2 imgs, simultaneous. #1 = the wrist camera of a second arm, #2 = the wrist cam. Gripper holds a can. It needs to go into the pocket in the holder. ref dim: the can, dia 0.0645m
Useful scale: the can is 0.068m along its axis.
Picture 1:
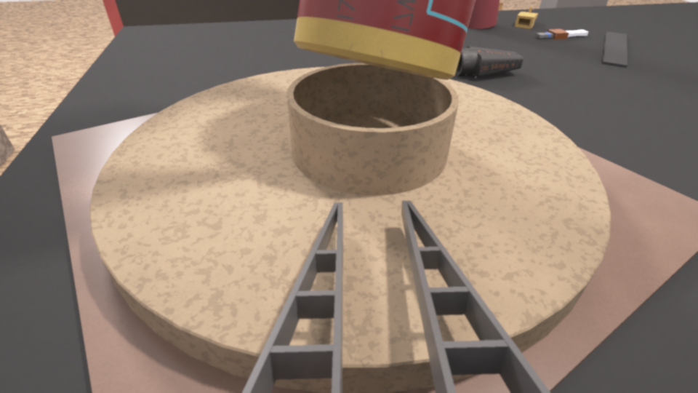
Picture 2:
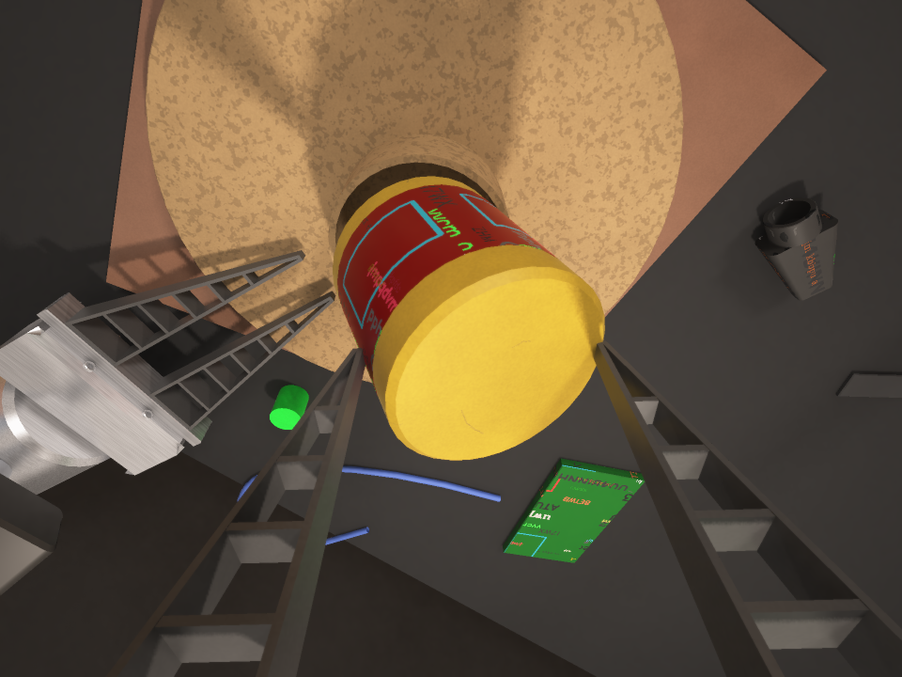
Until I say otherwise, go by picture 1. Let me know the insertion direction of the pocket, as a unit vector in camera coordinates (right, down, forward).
[-0.01, 0.79, 0.61]
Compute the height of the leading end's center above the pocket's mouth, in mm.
11 mm
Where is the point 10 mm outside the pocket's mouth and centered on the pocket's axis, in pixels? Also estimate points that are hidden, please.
[373, 67]
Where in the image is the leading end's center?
[373, 64]
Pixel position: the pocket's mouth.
[372, 91]
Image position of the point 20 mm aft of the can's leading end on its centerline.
[384, 10]
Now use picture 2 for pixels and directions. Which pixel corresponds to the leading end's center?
[419, 262]
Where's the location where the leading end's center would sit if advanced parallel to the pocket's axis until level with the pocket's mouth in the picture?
[421, 248]
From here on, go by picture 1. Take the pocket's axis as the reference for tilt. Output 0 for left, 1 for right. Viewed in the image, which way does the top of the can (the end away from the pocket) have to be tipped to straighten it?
0
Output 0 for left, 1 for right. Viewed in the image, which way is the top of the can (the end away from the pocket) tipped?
1
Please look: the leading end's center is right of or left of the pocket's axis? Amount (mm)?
0 mm
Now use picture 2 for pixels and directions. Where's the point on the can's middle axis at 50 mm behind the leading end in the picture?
[477, 340]
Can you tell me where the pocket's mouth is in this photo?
[421, 249]
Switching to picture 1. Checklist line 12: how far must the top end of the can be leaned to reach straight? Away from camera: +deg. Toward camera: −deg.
-20°
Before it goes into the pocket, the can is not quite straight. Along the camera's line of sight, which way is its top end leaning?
Away from the camera
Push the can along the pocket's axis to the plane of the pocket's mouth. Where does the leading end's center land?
[371, 91]
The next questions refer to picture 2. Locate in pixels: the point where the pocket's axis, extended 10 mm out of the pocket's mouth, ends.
[420, 261]
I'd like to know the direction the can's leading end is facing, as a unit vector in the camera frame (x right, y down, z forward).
[-0.38, -0.57, 0.73]
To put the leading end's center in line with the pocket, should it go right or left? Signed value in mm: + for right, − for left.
0
